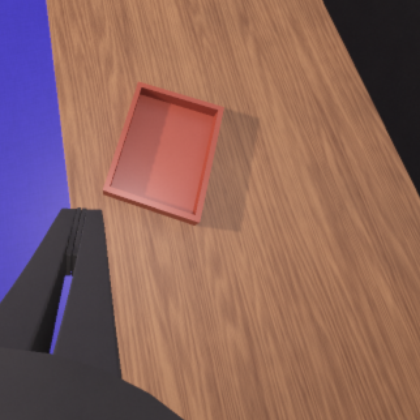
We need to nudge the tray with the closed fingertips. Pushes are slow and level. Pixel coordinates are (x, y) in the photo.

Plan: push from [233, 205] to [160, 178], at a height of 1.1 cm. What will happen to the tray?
It slides, and turns clockwise by about 30° (seen from above).
